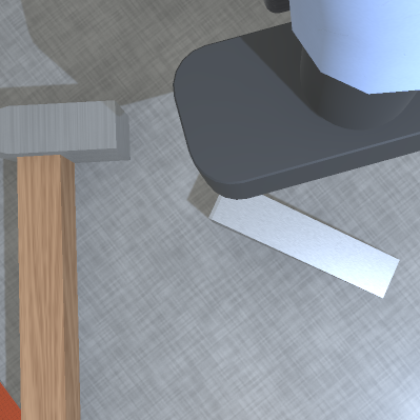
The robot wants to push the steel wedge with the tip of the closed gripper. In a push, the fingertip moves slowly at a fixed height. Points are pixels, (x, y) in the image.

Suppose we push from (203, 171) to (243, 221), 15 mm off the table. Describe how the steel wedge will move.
It slides, and turns counterclockwise by about 10° (seen from above).
